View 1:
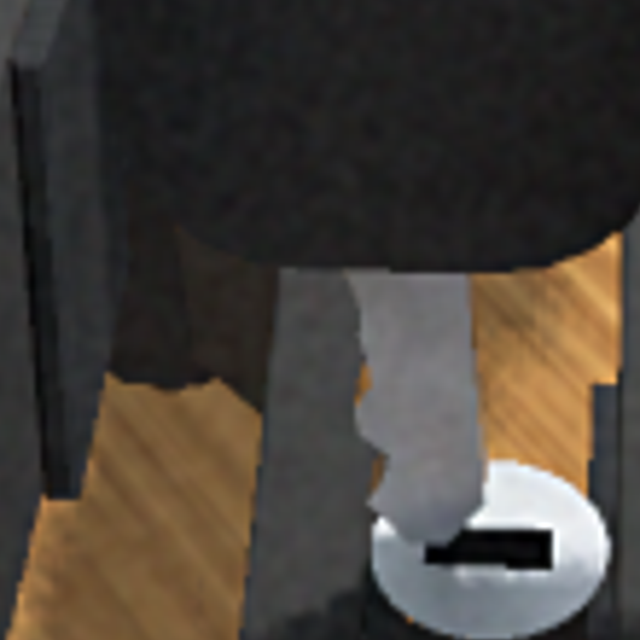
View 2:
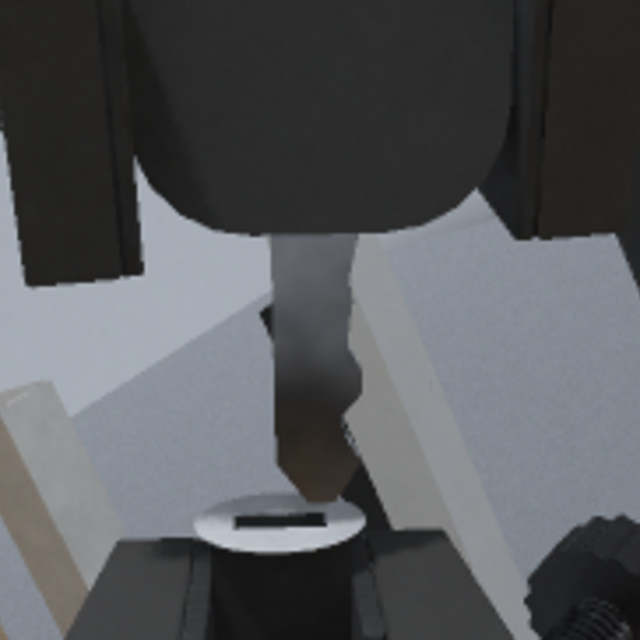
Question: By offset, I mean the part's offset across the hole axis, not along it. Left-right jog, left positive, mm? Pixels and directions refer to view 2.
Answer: 3.1 mm
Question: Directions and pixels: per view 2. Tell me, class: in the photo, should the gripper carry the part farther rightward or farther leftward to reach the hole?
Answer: It should carry it farther leftward.
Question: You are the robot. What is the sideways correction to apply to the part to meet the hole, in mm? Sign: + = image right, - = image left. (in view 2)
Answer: -3.1 mm
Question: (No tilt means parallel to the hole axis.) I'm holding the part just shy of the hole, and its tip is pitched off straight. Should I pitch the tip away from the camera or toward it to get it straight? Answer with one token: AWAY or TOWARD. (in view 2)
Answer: AWAY
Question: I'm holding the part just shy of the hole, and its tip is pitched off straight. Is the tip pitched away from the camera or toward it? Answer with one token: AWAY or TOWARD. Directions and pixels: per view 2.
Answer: TOWARD
